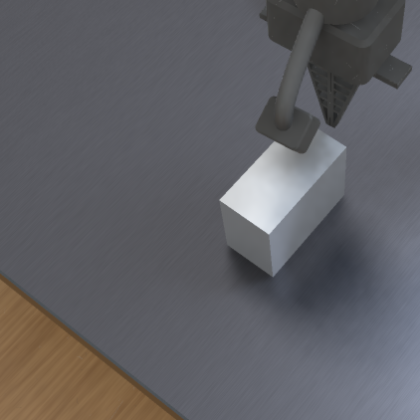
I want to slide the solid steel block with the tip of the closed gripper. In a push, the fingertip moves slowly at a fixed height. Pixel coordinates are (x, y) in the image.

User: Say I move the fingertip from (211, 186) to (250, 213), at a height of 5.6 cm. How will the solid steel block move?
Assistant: It slides, and turns counterclockwise by about 25° (seen from above).
